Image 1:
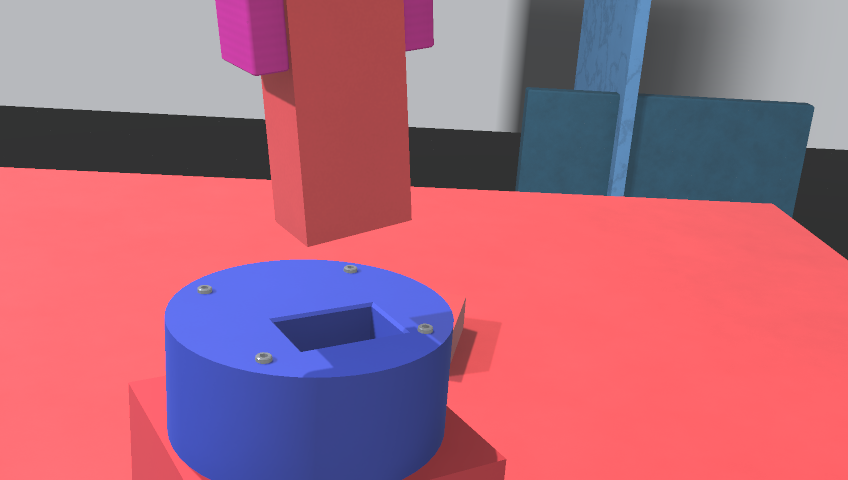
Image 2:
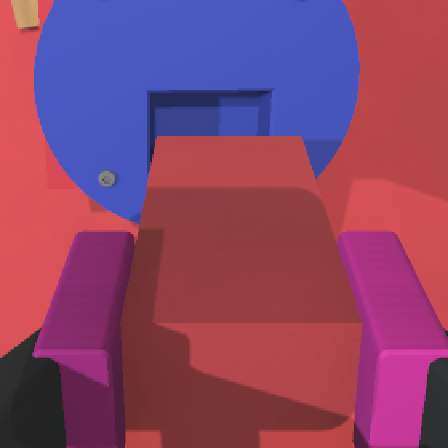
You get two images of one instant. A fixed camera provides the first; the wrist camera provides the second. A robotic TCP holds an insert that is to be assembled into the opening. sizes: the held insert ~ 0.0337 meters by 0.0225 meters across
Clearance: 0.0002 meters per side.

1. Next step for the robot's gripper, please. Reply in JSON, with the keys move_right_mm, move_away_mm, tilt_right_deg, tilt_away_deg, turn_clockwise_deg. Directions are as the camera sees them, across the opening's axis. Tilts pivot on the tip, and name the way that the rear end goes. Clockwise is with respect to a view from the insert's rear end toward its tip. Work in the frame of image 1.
{"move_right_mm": 0.0, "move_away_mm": 0.1, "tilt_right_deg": 6, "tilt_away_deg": 4, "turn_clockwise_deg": 1}
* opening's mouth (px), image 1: x=339, y=325
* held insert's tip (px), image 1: x=343, y=220
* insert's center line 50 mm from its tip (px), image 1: x=331, y=52
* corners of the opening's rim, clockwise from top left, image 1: x=273, y=319, x=371, y=303, x=405, y=331, x=302, y=350
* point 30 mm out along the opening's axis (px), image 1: x=342, y=233
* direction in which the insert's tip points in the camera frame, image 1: [0.03, 0.91, 0.41]
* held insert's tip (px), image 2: x=228, y=180
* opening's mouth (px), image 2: x=211, y=131
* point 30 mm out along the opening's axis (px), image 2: x=226, y=173
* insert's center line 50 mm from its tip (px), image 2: x=235, y=301
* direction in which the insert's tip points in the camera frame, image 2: [0.00, -0.34, 0.94]
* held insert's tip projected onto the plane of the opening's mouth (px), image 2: x=211, y=131
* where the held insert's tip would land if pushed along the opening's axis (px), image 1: x=339, y=325
